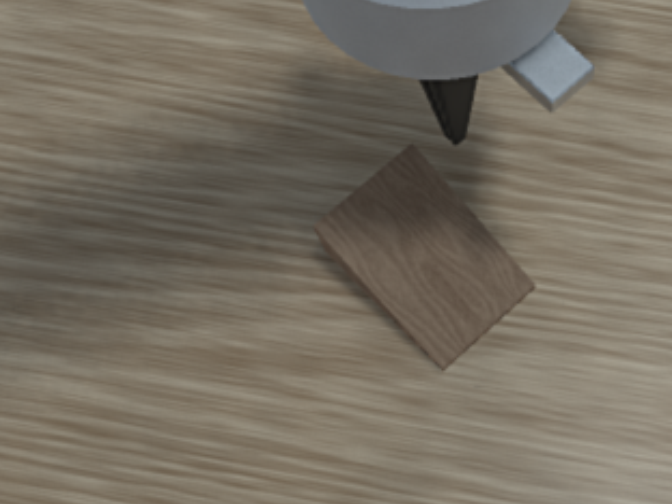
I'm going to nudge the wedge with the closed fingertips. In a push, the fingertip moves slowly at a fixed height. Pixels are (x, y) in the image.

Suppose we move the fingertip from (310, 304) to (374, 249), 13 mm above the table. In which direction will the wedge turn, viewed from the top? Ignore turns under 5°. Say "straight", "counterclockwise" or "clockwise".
clockwise
